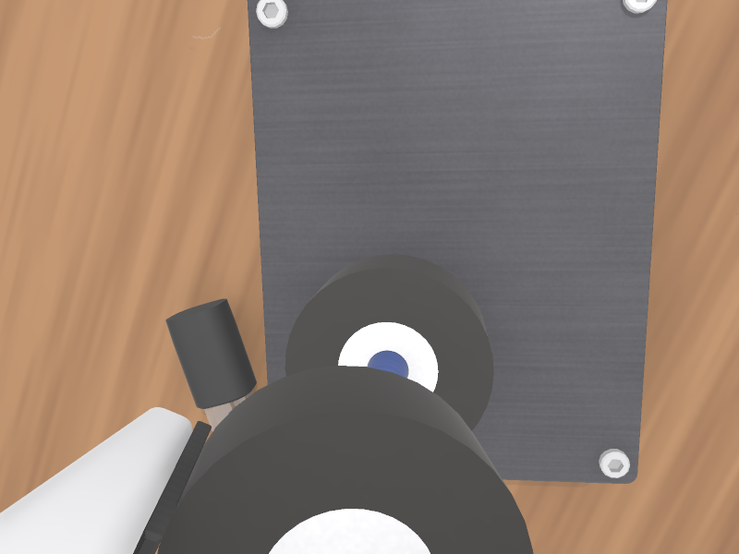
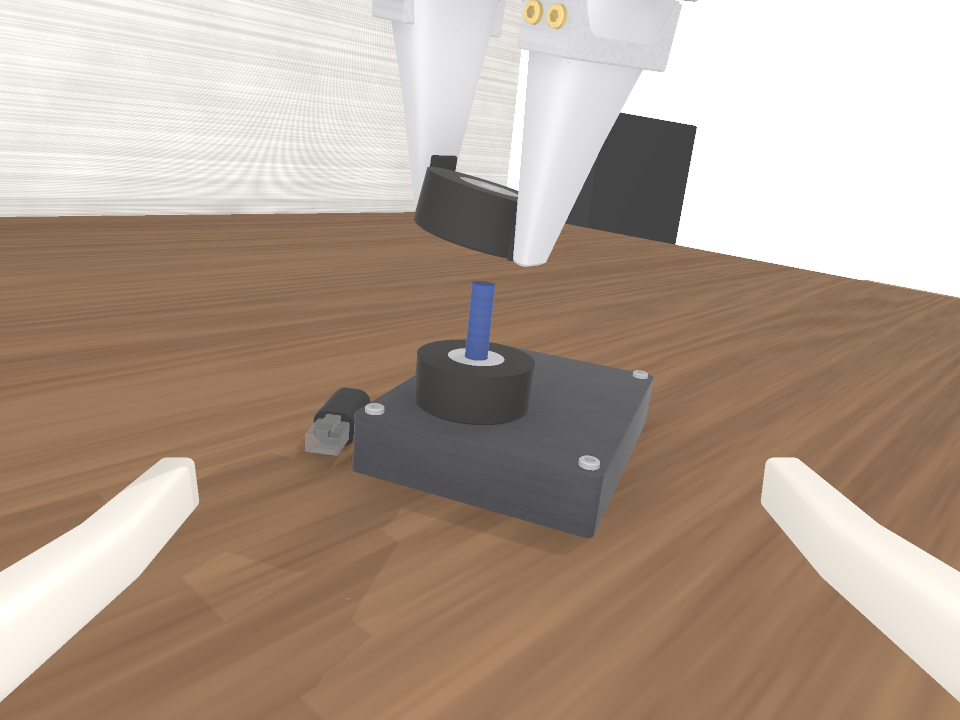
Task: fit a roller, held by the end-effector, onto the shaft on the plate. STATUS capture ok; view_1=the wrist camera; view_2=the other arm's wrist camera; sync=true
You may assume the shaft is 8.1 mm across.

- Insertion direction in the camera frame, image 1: [0.10, -0.18, 0.98]
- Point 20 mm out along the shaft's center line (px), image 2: (489, 224)
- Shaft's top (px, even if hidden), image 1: (373, 427)

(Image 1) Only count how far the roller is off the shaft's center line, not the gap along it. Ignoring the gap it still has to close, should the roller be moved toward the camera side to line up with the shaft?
Yes
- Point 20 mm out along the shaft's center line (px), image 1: (357, 494)

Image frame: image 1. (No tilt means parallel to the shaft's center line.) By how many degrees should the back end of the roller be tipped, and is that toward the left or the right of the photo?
10°, toward the left.

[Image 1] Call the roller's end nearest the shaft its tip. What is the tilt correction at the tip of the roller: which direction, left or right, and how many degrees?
Right, 10°
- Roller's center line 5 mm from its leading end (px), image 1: (343, 532)
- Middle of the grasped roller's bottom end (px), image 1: (341, 512)
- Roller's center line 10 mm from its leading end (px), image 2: (483, 209)
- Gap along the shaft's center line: 15 mm
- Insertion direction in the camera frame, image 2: [-0.10, 0.95, 0.30]
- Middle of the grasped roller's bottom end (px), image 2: (474, 238)
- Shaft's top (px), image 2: (483, 283)

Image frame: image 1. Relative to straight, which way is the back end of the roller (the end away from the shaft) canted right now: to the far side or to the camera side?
Camera side

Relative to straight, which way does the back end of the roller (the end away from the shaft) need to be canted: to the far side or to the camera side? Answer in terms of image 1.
Far side
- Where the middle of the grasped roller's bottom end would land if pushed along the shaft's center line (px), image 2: (469, 284)

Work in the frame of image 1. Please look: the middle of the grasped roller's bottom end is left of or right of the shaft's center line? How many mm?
1 mm left

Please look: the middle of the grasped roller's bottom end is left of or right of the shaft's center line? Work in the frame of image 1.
Left
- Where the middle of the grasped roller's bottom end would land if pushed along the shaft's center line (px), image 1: (356, 458)

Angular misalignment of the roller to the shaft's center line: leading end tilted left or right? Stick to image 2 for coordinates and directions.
Left

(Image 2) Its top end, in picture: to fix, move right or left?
left

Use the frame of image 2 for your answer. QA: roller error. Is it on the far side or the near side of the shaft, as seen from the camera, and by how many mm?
Near side, 4 mm
